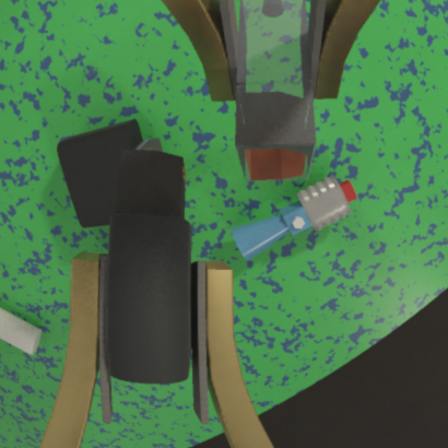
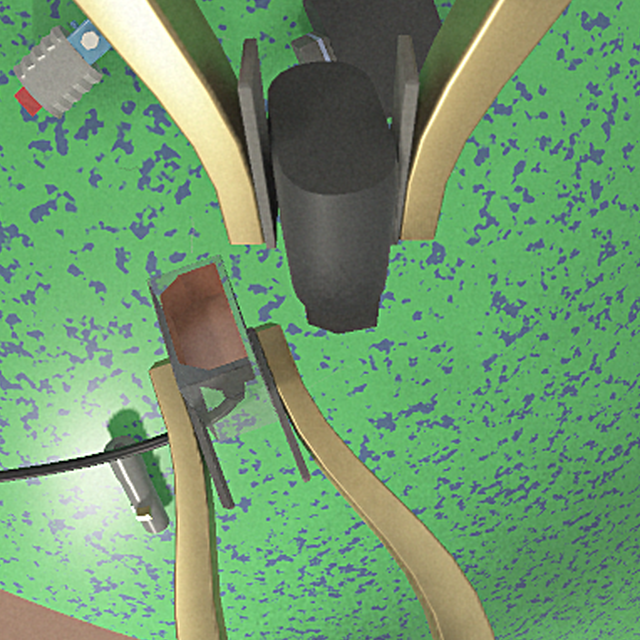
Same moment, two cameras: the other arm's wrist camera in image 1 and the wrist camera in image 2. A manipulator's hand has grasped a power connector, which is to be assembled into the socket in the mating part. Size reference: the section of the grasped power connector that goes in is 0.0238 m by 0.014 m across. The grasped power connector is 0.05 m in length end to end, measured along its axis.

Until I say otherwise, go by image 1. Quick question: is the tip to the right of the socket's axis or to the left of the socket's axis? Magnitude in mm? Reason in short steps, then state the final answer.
Tip at [157, 165], socket at [276, 166]
Gap along the axis ≈ 0.6 mm
Pushed straight in, it lands at [157, 162]
Its miss has a component of 119.6 px to the left
Scale that way ≈ 4.0 px/mm
Offset = 119.6 / 4.0 = 29.9 mm
Answer: left, 29.9 mm
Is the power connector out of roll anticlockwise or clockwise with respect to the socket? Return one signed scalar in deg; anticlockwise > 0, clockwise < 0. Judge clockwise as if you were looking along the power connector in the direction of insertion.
-10
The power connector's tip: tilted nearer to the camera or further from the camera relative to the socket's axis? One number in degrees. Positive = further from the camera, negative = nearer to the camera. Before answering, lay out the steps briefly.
Tip at [157, 165]
50 mm back along its center line: [152, 368]
If it were straight, that would be at [150, 369]
The difference has a component of 1.9 px further from the camera
At about 0.96 px/mm, that's 1.9 / 0.96 = 2.0 mm
Its tail end leans asin(2.0 / 50) = 2° that way, so its tip points nearer to the camera
Answer: -2
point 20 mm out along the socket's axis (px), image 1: [278, 245]
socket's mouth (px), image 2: [199, 318]
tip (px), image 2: [332, 284]
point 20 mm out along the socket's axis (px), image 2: [179, 274]
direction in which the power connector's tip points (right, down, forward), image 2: [-0.01, 0.53, 0.85]
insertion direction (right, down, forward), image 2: [-0.02, 0.49, 0.87]
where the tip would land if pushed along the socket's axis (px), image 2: [332, 286]
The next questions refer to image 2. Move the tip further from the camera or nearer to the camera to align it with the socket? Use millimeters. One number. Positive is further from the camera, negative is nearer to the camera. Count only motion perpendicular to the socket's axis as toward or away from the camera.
-0.7
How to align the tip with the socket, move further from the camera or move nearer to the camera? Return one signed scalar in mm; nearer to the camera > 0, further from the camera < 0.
0.7
